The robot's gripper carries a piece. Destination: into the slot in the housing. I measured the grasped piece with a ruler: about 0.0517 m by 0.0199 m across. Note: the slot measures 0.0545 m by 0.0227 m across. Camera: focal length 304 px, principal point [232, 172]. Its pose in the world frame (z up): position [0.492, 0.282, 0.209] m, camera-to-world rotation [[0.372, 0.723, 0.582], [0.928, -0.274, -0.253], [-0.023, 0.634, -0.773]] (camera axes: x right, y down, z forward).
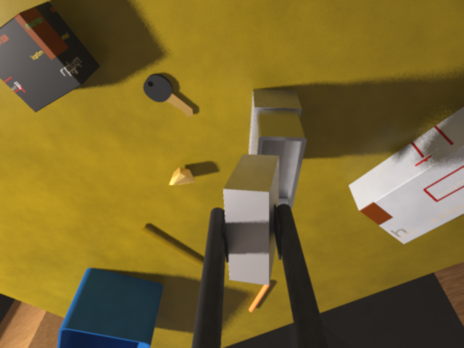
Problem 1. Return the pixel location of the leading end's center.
[261, 196]
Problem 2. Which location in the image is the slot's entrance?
[277, 176]
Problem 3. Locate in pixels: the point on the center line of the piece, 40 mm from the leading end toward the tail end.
[248, 238]
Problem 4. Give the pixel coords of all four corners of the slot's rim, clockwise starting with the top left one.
[262, 140], [301, 141], [288, 206], [256, 205]
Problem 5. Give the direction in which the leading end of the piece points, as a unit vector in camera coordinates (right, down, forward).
[0.24, -0.42, 0.88]
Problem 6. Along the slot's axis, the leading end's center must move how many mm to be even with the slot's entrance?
21.7 mm
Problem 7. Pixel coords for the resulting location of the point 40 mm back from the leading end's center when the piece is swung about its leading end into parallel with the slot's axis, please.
[265, 254]
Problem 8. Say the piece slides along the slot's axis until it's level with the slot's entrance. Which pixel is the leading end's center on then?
[259, 172]
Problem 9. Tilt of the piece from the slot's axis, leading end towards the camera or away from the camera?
Away
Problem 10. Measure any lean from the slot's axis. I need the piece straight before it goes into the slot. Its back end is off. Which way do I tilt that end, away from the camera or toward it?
Away from the camera.
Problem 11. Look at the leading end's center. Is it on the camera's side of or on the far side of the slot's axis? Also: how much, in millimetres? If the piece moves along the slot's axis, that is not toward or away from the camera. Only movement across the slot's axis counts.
Camera's side, 4.7 mm
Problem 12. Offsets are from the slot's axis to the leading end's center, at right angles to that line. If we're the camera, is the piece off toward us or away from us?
toward us
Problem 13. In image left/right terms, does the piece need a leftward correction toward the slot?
No
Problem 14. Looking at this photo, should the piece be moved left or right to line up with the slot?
It should be moved right.
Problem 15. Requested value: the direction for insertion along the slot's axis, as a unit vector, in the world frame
[0.00, 0.00, -1.00]
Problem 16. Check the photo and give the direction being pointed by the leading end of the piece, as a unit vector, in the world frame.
[0.30, 0.11, -0.95]
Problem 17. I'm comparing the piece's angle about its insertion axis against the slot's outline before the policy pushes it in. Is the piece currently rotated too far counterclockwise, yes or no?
Yes.
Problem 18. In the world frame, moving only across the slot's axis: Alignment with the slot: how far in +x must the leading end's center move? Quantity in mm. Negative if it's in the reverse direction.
7.0
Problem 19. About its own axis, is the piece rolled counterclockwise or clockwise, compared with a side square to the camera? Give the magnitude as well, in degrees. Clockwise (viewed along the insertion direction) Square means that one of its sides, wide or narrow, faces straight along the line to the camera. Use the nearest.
Counterclockwise, 16°
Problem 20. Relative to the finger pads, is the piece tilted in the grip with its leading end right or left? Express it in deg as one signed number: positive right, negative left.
13
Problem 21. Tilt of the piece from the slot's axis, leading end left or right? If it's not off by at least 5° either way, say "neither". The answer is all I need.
Right
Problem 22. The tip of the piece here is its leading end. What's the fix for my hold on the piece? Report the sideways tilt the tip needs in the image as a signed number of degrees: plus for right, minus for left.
-10°
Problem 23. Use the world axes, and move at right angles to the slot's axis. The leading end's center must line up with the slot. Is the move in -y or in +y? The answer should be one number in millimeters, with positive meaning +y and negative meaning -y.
9.4
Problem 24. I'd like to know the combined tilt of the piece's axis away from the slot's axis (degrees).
19°
